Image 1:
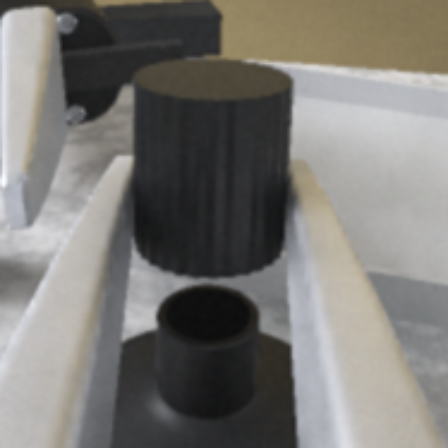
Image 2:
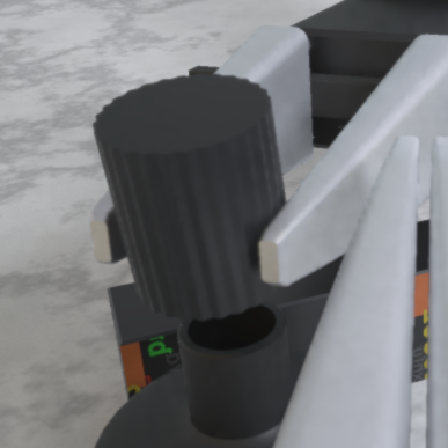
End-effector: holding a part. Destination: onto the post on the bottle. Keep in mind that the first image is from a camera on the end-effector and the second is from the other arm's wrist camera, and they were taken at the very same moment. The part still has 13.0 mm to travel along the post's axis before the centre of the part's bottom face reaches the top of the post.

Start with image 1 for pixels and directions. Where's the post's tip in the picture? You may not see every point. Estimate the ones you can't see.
(208, 313)
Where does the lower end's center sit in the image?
(209, 243)
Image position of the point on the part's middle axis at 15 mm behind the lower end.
(211, 161)
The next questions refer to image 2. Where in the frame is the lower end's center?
(216, 268)
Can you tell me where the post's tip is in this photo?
(232, 324)
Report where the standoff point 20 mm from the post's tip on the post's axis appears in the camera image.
(219, 222)
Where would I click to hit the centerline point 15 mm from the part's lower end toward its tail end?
(200, 192)
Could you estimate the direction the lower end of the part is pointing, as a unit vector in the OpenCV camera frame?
[0.04, 0.86, 0.52]
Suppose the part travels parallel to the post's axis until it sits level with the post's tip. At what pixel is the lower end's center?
(224, 335)
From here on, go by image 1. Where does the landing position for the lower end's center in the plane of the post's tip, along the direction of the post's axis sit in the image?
(207, 303)
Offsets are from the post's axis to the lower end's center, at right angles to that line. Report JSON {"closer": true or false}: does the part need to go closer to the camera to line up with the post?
{"closer": true}
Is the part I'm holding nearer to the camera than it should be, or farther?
It's farther than it should be.
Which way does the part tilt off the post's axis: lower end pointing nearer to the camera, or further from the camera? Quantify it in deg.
nearer, 7°
